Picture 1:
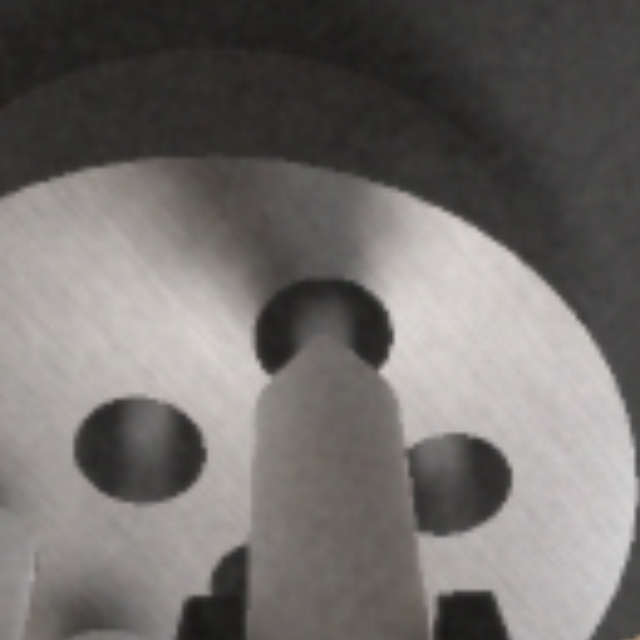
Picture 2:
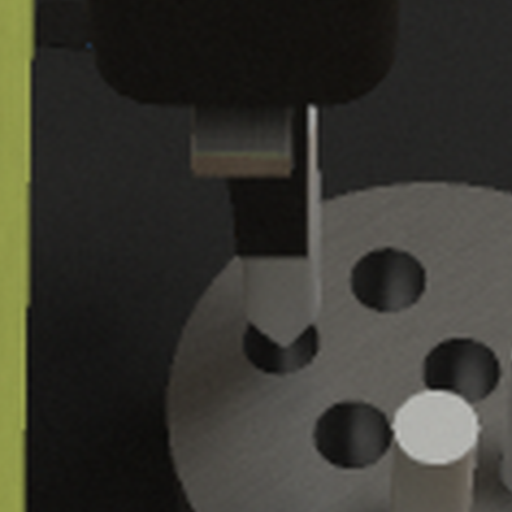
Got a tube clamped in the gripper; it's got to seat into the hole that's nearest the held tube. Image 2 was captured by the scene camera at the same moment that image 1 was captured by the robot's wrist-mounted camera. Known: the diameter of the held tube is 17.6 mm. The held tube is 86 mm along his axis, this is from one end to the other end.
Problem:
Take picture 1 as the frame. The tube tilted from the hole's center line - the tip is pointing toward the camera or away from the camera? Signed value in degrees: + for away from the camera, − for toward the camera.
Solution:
0.2

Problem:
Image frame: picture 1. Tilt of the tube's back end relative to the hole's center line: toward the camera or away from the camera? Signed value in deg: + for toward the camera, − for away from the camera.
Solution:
0.2

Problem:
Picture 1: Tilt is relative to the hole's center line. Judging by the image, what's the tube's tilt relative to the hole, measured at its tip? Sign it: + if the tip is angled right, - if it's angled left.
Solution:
1.6°

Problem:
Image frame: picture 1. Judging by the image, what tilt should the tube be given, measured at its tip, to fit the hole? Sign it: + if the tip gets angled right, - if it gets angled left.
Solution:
-1.6°

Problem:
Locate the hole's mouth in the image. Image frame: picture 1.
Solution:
(323, 338)

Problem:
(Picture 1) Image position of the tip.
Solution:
(323, 349)

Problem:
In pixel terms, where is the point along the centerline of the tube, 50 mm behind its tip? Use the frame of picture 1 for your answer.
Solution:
(337, 611)

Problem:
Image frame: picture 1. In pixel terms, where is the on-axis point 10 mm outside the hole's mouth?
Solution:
(327, 380)

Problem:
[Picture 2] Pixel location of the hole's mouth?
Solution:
(280, 341)

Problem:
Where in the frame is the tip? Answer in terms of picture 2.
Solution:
(284, 338)

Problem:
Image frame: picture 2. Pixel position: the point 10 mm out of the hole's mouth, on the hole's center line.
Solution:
(279, 318)

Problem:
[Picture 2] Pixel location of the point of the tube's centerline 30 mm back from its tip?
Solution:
(280, 268)

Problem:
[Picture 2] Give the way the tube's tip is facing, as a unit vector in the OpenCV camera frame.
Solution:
[0.06, 0.37, 0.93]

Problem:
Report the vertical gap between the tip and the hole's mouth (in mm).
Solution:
1.5 mm

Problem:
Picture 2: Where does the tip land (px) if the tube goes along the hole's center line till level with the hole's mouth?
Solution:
(284, 341)

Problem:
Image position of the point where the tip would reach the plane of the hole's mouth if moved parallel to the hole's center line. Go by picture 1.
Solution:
(323, 343)
